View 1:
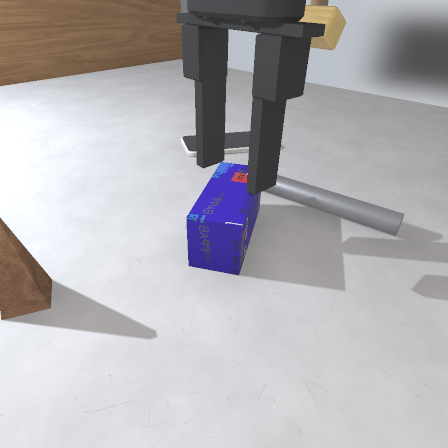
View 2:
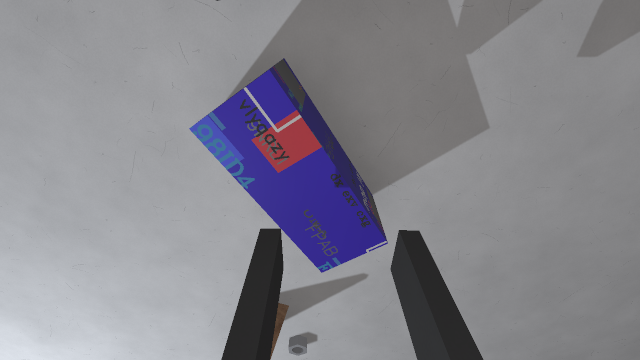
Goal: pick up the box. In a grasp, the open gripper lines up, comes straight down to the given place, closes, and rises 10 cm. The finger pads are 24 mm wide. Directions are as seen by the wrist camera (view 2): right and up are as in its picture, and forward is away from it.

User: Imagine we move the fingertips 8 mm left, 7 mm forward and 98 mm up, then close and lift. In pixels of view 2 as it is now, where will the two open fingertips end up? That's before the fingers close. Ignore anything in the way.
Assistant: (269, 37) and (373, 39)

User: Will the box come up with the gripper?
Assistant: No.

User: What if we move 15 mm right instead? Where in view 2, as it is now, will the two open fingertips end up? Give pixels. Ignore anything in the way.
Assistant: (315, 246) and (425, 247)

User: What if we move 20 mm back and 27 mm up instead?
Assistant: (275, 186) and (407, 188)

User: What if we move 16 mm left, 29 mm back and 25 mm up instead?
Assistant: (225, 193) and (371, 195)

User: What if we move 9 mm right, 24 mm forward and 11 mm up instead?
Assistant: (305, 215) and (396, 216)
